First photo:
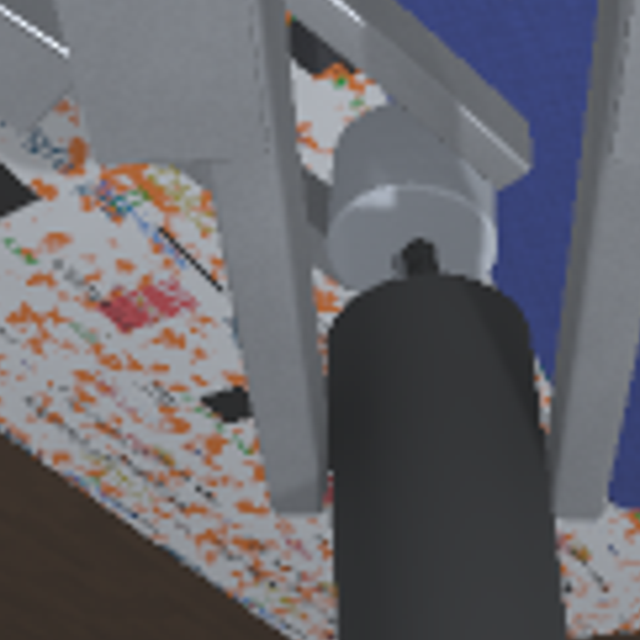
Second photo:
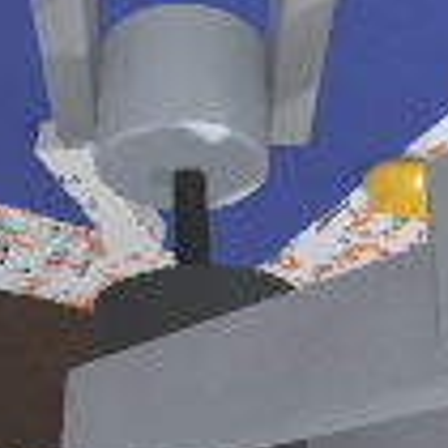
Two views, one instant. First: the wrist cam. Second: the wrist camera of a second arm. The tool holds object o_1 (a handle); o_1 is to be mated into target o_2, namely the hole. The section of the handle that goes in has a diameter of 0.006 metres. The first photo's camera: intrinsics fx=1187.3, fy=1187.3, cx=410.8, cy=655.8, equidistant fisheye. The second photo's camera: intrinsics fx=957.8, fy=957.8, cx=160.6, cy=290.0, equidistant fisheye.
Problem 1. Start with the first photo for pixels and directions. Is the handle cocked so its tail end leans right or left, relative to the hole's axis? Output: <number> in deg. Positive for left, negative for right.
-3
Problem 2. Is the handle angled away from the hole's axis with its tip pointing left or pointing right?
Left
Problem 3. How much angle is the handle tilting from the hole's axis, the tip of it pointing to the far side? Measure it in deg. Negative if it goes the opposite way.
1
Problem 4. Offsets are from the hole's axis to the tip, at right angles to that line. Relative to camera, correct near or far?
Far
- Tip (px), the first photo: [419, 250]
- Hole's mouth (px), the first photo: [409, 263]
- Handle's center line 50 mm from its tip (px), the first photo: [439, 477]
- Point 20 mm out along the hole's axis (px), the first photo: [408, 346]
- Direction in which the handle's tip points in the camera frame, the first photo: [-0.05, -0.88, 0.48]
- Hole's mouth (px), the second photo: [168, 177]
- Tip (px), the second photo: [189, 175]
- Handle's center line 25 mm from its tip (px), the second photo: [195, 312]
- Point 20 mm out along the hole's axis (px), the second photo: [165, 283]
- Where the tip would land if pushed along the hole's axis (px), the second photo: [189, 173]
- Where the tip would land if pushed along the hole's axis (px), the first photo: [419, 249]
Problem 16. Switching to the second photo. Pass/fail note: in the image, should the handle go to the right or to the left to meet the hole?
To the left
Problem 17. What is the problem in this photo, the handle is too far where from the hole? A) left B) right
B
